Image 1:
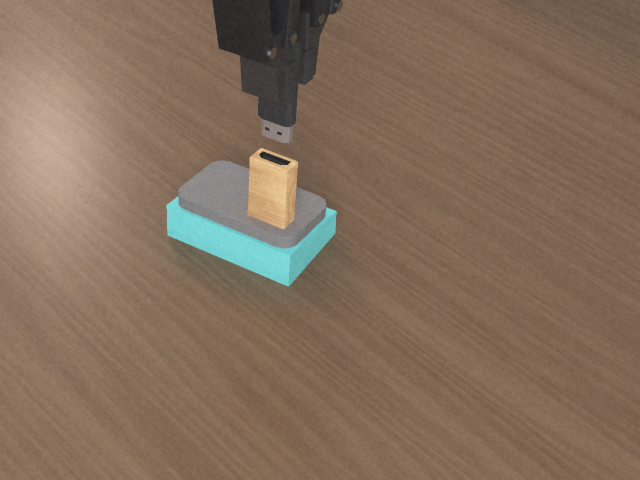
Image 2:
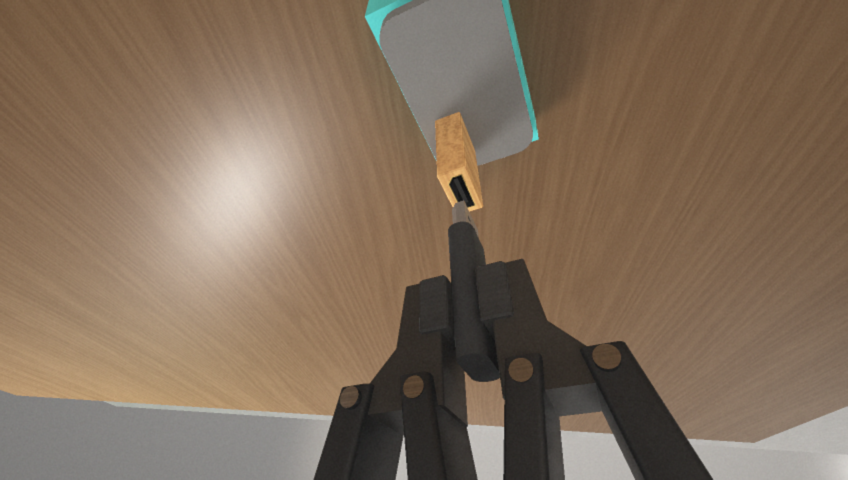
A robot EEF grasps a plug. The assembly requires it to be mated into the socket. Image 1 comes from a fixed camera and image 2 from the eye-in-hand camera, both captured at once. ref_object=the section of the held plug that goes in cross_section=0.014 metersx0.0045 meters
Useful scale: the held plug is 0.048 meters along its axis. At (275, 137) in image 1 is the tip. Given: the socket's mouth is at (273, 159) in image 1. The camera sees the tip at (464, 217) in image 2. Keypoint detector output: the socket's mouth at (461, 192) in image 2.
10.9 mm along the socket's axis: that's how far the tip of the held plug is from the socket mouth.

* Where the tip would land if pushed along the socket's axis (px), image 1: (274, 159)
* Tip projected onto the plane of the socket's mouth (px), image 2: (461, 193)
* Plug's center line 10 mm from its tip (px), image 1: (276, 117)
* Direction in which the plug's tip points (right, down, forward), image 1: [-0.07, 0.80, 0.60]
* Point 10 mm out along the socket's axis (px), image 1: (275, 139)
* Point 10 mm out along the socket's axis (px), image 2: (463, 214)
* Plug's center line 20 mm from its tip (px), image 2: (469, 270)

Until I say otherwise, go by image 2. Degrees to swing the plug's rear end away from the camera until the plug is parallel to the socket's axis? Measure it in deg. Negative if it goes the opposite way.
0
